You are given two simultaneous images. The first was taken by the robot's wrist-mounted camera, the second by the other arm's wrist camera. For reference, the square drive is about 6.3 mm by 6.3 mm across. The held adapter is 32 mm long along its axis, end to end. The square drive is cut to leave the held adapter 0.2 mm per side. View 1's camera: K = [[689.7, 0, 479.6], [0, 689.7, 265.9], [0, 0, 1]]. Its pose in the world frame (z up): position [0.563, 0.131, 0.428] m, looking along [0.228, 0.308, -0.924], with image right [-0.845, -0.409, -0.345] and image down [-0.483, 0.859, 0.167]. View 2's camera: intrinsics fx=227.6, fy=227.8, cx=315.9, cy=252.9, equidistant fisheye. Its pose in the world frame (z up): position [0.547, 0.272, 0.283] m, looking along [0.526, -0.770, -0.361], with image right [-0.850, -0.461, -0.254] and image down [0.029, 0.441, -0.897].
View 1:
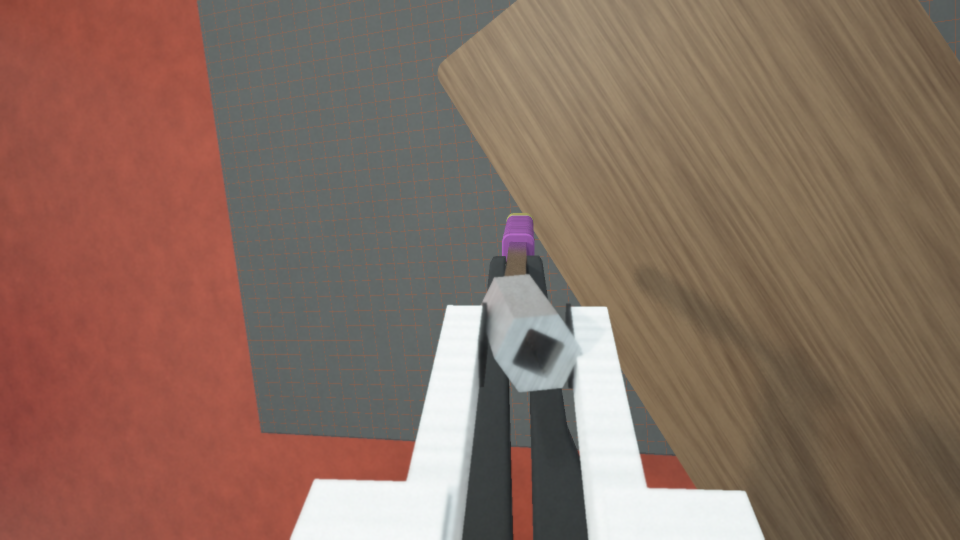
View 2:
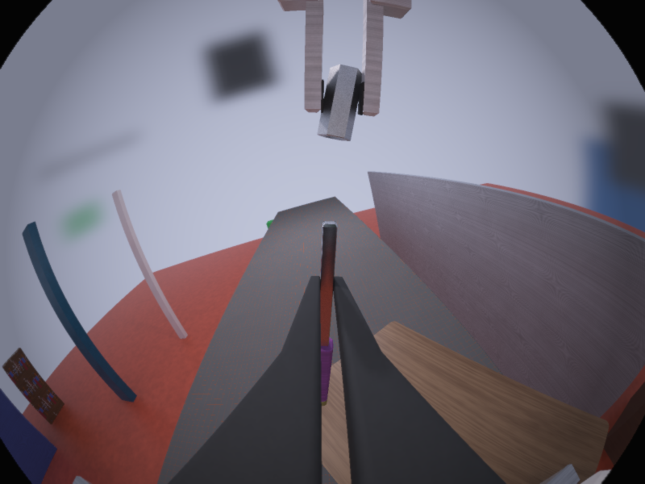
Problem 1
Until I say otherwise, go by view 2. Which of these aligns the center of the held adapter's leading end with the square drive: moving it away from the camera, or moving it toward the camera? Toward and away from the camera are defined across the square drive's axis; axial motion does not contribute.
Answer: toward
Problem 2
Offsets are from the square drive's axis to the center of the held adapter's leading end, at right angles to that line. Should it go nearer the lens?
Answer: Yes
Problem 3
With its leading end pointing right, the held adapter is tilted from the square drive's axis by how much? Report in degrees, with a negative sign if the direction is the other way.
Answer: -8.4
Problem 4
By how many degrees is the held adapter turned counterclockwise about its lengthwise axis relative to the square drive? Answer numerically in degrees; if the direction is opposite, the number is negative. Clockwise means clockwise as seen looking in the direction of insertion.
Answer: -26.0
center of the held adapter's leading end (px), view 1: (513, 305)
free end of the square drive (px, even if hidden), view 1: (514, 294)
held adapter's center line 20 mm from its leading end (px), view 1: (527, 332)
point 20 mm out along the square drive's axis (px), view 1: (513, 313)
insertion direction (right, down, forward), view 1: [0.07, -0.19, 0.98]
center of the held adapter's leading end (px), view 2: (333, 137)
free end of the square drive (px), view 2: (329, 222)
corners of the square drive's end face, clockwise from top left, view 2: (323, 220), (335, 221), (336, 224), (323, 224)
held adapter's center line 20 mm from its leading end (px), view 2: (342, 95)
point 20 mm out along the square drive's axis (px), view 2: (331, 175)
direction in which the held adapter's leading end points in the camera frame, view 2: [-0.17, 0.90, 0.40]
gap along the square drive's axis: 36.3 mm
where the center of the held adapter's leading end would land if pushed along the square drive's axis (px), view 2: (330, 219)
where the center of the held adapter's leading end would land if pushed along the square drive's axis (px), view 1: (516, 271)
